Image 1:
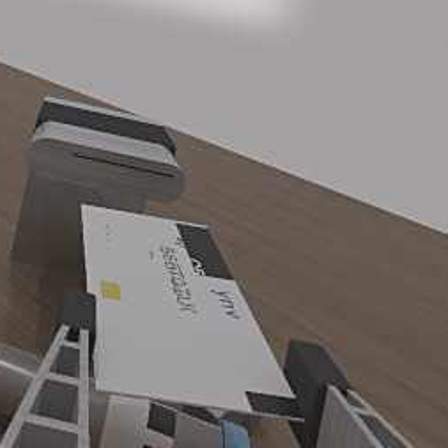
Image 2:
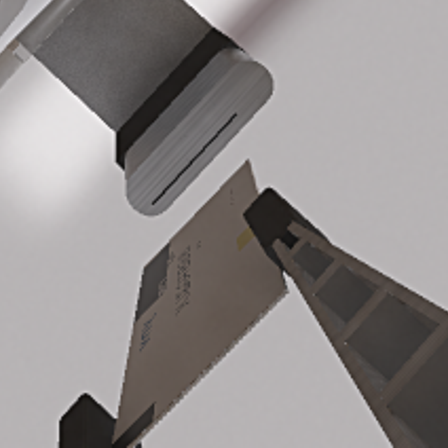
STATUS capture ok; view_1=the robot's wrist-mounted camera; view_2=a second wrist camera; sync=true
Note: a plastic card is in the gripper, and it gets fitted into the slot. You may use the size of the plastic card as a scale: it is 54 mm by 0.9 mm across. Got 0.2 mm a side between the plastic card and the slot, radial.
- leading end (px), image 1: (144, 216)
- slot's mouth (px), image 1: (122, 165)
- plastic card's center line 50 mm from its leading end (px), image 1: (170, 301)
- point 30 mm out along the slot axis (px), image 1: (127, 186)
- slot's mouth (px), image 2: (194, 159)
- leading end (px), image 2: (196, 214)
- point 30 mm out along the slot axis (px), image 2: (204, 185)
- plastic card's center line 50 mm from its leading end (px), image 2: (196, 289)

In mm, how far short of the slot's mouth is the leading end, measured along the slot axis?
Hard to tell from this far: roughly 38 to 66 mm. A closer look would help.
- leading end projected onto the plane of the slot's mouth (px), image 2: (180, 163)
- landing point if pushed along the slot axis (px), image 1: (131, 173)

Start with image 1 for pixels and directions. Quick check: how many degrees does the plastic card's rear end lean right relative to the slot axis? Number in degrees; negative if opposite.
1

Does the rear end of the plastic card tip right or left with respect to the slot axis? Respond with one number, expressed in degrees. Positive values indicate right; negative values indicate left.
1

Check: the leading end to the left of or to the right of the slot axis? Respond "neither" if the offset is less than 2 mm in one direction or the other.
right

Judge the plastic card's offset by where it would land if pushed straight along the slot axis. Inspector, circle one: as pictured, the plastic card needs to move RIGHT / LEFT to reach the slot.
Left

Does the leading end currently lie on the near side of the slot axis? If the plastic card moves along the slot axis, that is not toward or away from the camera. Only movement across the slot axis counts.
no

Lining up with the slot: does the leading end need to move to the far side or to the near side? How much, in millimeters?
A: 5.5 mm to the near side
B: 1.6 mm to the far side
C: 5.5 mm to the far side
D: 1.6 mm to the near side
A

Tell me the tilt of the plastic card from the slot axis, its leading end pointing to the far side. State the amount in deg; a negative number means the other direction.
-8

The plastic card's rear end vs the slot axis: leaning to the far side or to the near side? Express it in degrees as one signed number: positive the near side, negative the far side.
-8
